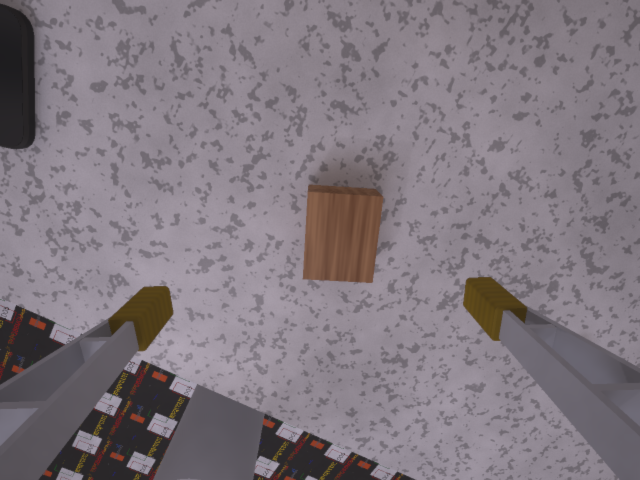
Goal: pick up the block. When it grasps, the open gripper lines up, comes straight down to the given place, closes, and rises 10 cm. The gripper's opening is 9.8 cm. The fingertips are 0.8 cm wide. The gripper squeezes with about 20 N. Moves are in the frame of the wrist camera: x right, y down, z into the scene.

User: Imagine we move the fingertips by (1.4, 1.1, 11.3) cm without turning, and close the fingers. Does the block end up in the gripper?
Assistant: No
